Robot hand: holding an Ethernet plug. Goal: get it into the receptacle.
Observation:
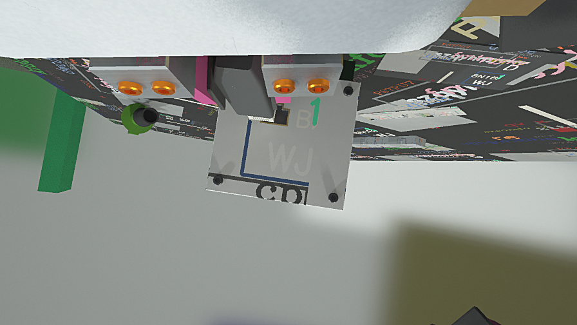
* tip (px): (262, 114)
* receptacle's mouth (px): (274, 115)
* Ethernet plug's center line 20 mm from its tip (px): (254, 96)
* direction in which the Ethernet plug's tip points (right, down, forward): [0.08, 0.19, 0.98]

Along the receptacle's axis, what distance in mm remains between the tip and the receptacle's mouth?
Can't tell exactly when looking along the axis: about 0 to 15 mm. A look from the side would settle it.
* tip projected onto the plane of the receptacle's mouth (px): (263, 115)
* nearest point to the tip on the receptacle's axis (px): (274, 114)

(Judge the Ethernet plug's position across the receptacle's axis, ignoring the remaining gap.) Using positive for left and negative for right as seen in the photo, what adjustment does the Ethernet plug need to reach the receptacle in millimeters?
-5.4 mm

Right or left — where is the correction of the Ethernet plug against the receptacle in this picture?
Right

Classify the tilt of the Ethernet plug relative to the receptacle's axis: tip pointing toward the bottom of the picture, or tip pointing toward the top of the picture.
down

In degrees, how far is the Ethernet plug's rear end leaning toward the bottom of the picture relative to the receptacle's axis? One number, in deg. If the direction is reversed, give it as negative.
-8

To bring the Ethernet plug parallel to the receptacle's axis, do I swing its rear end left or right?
right

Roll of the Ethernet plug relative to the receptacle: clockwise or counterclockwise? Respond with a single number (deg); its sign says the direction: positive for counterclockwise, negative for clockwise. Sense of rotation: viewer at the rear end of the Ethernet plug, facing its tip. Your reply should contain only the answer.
0
